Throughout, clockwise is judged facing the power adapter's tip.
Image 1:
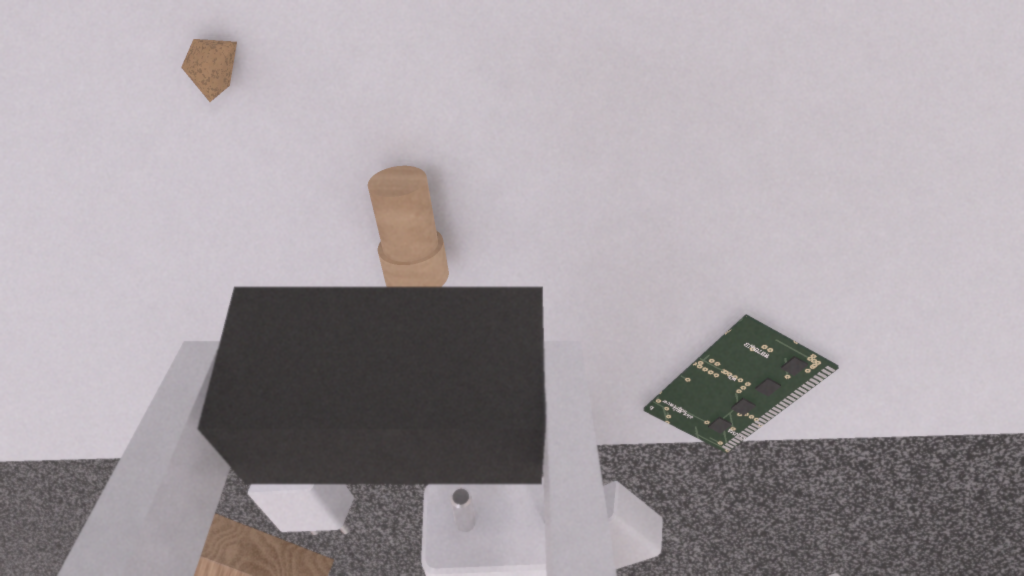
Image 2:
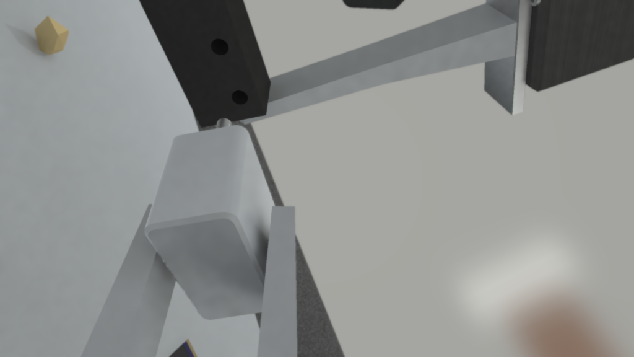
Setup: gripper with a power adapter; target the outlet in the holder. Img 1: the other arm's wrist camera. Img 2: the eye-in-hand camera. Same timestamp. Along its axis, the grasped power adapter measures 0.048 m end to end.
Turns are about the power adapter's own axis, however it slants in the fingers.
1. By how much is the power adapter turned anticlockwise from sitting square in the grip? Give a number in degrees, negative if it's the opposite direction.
-12

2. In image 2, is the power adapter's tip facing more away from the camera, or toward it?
away
